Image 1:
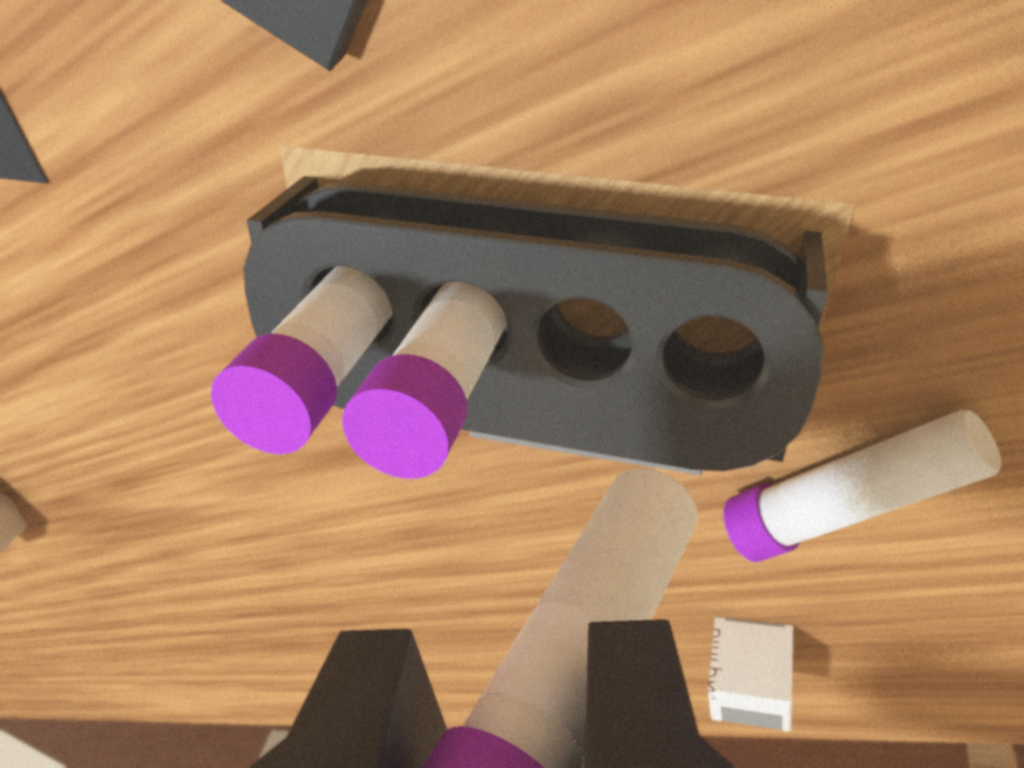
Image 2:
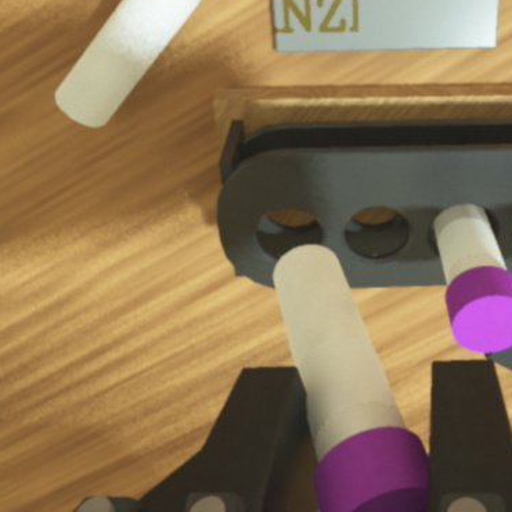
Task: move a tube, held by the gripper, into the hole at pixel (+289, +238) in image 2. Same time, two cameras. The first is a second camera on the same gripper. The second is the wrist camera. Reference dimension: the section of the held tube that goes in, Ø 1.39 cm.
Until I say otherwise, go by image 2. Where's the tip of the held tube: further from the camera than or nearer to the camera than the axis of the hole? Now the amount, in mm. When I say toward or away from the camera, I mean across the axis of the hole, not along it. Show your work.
Image 2: tip at [305, 269], hole at [289, 238]
Image 1: tip at [655, 500], hole at [712, 362]
Let g be the gap along the axis, d the offset away from image 2's camera, and s the offset to the right in image 2
s ≈ 4.3 mm
In image 2 it looks 6.3 mm out along the axis: 0.61 g + 0.79 d - 0.02 s = 6.3
In image 1 it looks 21.9 mm out along the axis: 0.54 g - 0.83 d - 0.14 s = 21.9
Solving: g = 24.7 mm, d = -11.0 mm
Answer: 11.0 mm nearer
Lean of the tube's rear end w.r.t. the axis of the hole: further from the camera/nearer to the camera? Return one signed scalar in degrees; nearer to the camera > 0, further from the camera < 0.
4
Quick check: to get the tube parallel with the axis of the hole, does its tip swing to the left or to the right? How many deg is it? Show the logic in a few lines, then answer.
Tip at [305, 269]
50 mm back along its center line: [374, 480]
If it were straight, that would be at [293, 502]
The difference has a component of 78.6 px to the right
At about 7.07 px/mm, that's 78.6 / 7.07 = 11.1 mm
Its rear end leans asin(11.1 / 50) = 13° that way, so its tip points to the left
Answer: 13 deg right
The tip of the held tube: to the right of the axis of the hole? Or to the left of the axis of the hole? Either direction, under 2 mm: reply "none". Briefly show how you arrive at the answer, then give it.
Tip at [305, 269], hole at [289, 238]
Gap along the axis ≈ 24.6 mm
Pushed straight in, it lands at [309, 203]
Its miss has a component of 17.3 px to the right
Scale that way ≈ 4.06 px/mm
Offset = 17.3 / 4.06 = 4.3 mm
Answer: right
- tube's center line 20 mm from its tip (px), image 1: [603, 595]
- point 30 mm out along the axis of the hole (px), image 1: [698, 479]
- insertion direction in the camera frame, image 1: [0.26, -0.56, 0.79]
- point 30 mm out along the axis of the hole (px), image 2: [281, 325]
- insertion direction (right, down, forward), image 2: [-0.06, -0.53, 0.85]
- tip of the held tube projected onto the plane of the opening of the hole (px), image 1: [672, 406]
